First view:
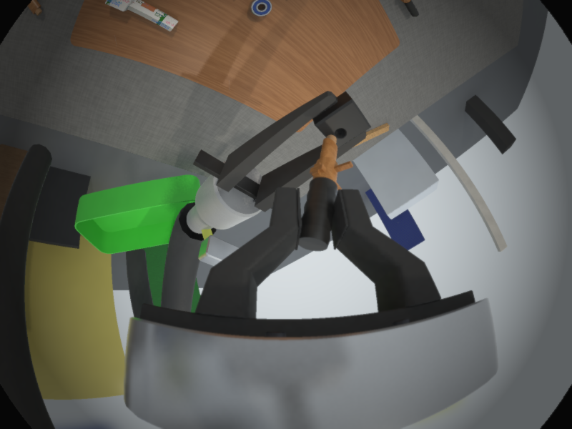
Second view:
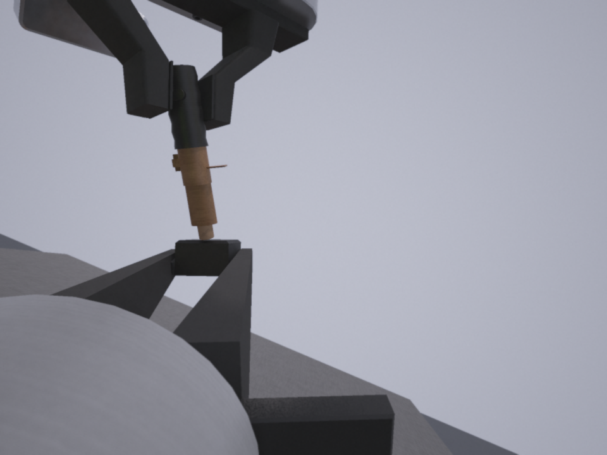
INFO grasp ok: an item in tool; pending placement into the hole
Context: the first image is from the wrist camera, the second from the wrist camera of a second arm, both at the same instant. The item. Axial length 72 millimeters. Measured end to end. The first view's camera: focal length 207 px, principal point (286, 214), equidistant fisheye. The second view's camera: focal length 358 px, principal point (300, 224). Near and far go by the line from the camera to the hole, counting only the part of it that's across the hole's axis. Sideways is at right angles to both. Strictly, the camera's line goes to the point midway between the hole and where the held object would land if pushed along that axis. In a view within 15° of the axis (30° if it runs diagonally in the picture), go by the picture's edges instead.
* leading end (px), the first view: (331, 138)
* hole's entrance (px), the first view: (340, 133)
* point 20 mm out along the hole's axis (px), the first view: (348, 151)
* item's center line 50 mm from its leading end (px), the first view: (320, 202)
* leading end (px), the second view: (206, 237)
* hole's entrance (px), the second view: (213, 240)
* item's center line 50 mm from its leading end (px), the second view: (187, 124)
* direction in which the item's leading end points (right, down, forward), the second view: [0.09, 0.96, 0.25]
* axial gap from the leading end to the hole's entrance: 0.11 cm
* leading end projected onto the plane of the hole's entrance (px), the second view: (206, 240)
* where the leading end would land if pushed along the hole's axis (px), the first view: (331, 138)

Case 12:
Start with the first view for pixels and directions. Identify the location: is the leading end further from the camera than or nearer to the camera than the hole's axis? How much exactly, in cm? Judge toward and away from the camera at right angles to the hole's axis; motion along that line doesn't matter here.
further, 0.05 cm

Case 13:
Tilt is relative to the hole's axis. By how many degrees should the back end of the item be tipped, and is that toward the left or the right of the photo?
17°, toward the right.

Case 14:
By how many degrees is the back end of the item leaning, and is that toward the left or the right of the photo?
17°, toward the left.

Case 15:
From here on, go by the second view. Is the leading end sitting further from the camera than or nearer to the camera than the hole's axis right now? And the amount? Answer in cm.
nearer, 0.61 cm

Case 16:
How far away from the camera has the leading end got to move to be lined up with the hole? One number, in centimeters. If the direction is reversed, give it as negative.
0.61
